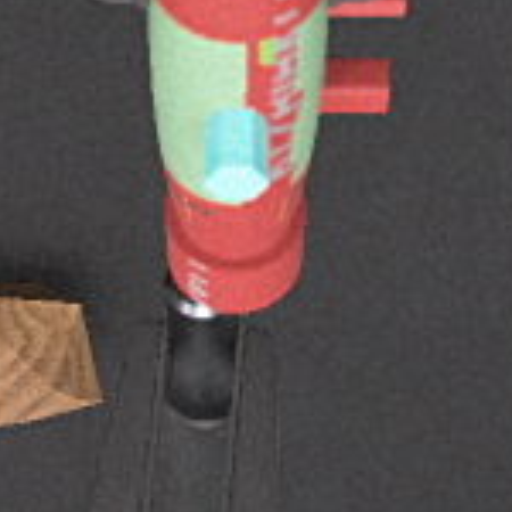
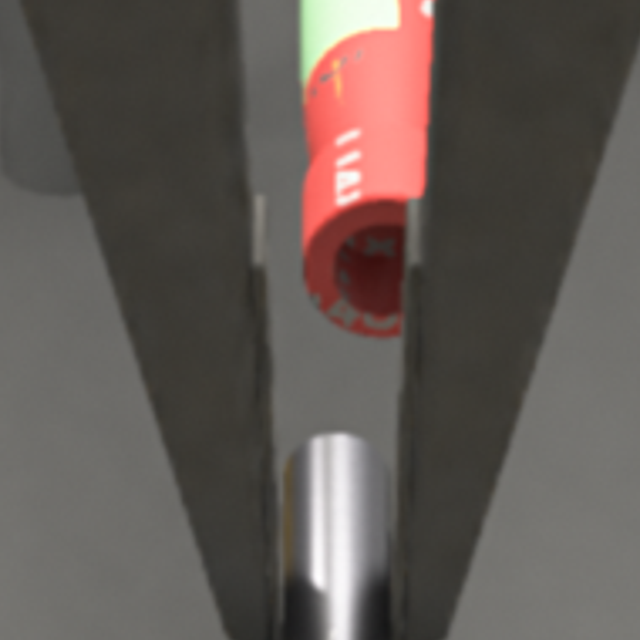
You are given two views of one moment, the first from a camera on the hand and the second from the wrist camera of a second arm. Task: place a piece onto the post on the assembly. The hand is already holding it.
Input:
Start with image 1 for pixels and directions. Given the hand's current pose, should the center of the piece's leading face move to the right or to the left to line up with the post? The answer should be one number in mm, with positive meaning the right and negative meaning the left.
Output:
-3.4
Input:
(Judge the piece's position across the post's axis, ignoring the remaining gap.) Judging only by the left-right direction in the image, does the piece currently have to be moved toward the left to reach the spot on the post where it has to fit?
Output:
Yes
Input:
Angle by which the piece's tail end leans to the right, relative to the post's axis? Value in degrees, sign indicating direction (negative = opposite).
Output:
+0.3
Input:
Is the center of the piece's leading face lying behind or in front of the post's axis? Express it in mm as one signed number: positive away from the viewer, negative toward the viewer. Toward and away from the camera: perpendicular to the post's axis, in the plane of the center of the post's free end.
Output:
-5.6
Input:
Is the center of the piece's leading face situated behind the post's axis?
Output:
no
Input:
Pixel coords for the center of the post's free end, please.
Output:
(202, 279)
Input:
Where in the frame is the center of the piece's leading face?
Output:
(234, 254)
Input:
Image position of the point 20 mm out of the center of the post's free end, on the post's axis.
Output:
(198, 183)
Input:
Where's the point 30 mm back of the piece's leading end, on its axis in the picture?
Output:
(237, 75)
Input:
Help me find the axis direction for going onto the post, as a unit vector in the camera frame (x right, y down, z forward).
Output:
[0.01, 0.37, 0.93]
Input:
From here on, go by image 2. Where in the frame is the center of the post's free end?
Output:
(336, 467)
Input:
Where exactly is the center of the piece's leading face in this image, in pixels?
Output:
(384, 271)
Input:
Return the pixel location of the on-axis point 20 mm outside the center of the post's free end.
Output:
(334, 291)
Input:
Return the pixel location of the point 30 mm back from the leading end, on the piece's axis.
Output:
(380, 39)
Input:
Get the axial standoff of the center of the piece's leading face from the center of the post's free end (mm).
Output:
15.9 mm
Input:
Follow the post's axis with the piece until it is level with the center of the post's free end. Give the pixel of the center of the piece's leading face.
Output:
(388, 414)
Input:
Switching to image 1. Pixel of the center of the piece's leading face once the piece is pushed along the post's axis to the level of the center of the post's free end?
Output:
(234, 325)
